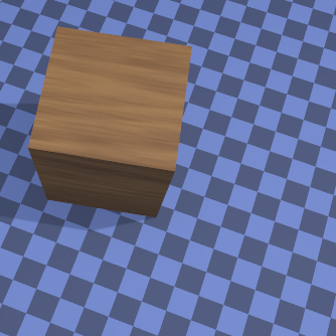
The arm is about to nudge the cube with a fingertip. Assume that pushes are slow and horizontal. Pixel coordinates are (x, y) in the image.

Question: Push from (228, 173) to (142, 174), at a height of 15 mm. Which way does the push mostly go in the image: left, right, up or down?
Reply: left

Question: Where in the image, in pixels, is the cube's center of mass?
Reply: (111, 131)

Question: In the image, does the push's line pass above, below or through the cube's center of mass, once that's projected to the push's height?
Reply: Below it

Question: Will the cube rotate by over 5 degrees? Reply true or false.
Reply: true
